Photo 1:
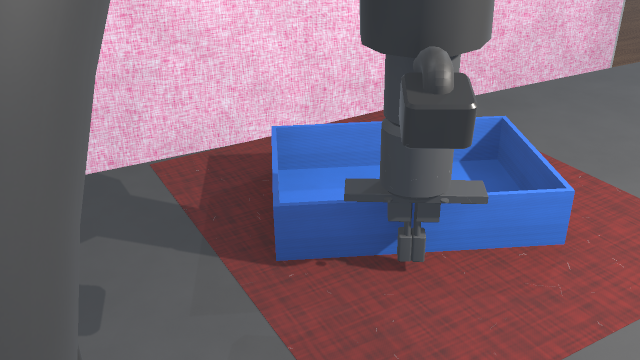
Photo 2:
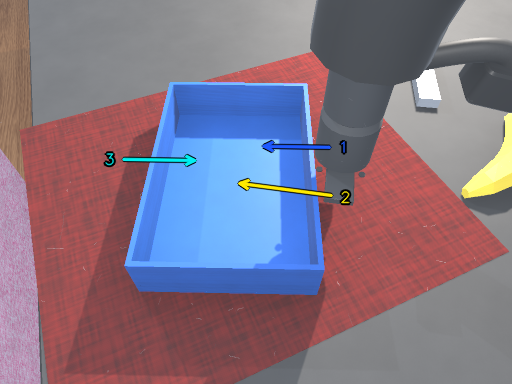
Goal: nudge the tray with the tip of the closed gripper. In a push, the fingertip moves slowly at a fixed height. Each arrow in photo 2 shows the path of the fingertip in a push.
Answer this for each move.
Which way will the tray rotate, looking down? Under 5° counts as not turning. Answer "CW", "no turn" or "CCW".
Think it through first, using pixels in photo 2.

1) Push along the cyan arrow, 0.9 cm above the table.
Center of mass: (234, 180)
Path: (123, 159) to (194, 160)
Looking along the push, its line passes 2.8 cm left of the center of mass.
Pushing on the left turns it clockwise.
Answer: CW
